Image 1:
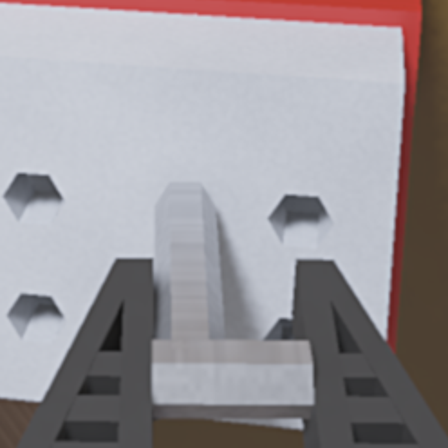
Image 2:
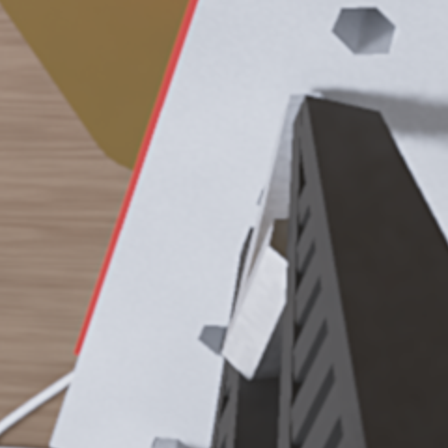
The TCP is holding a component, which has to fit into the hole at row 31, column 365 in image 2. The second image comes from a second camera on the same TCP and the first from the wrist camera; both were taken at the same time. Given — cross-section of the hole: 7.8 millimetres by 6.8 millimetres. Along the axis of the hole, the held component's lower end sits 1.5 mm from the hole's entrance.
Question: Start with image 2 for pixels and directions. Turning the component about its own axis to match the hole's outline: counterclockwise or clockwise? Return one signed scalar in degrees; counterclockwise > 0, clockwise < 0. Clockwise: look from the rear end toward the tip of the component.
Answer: 0
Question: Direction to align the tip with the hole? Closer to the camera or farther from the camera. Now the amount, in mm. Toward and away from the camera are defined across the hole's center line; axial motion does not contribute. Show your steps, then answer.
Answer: Image 2: tip at [311, 112], hole at [365, 31]
Image 1: tip at [184, 203], hole at [300, 221]
Let g be the gap along the axis, d the offset away from image 2's camera, and s the offset to the right in image 2
s ≈ -3.1 mm
In image 2 it looks 10.5 mm out along the axis: 0.69 g + 0.73 d + 0.01 s = 10.5
In image 1 it looks -13.4 mm across the axis (right is positive): -0.99 d + 0.15 s = -13.4
Solving: g = 1.4 mm, d = 13.1 mm
Answer: Closer, 13.1 mm
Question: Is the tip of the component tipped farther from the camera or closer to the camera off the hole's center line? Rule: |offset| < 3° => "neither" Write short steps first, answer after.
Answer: If it were straight, the component would be seen about 47° from end-on
It's seen about 39° from end-on
Its rear end leans 47 - 39 = 8° closer to the camera, so its tip points farther from the camera
Answer: Farther
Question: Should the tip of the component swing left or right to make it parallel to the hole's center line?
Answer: Right
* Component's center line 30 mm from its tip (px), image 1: [189, 367]
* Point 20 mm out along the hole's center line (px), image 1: [290, 316]
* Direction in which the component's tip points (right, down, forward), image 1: [0.00, -0.36, 0.93]
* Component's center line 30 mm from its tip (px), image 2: [269, 312]
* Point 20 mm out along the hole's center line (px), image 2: [326, 169]
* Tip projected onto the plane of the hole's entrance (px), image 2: [314, 103]
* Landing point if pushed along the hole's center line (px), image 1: [186, 197]
